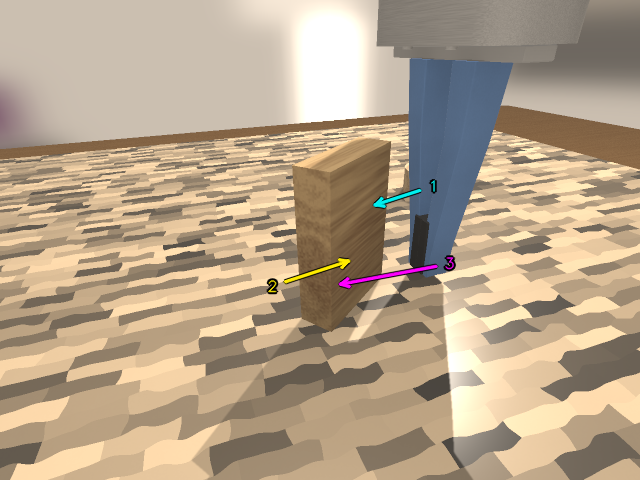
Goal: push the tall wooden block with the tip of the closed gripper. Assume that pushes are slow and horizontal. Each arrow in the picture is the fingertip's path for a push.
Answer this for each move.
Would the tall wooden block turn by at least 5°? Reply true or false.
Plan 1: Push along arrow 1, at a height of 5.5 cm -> false
